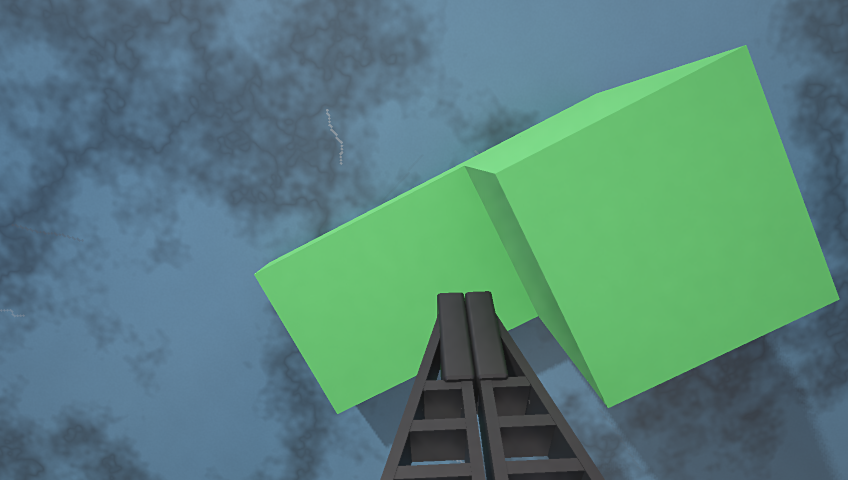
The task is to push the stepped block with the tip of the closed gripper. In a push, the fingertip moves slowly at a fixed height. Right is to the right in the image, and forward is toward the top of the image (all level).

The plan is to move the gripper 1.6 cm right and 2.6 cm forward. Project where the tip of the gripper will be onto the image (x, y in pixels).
(536, 197)

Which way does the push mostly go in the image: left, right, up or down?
up

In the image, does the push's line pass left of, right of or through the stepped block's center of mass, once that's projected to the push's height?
Left of it

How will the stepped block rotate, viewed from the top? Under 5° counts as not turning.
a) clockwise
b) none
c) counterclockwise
a
